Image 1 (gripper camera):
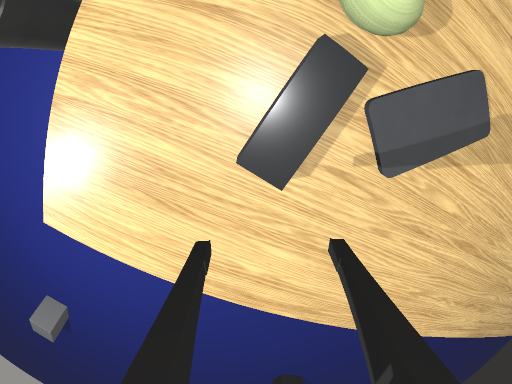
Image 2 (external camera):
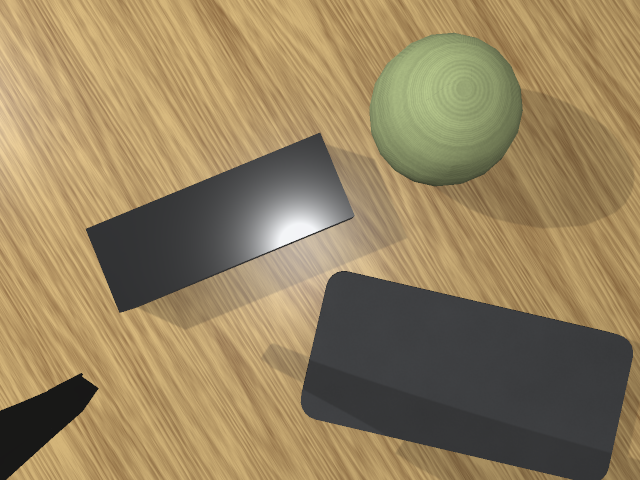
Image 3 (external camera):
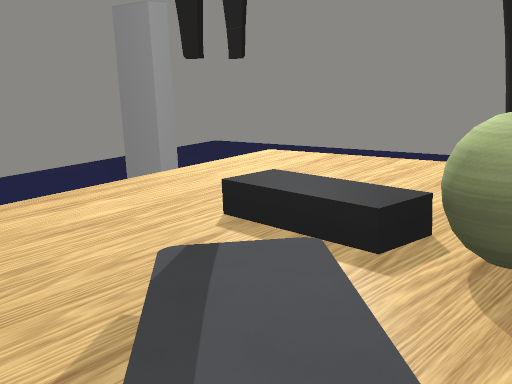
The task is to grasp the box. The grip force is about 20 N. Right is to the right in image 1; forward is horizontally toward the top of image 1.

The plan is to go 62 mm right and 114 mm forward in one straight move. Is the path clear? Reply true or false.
true
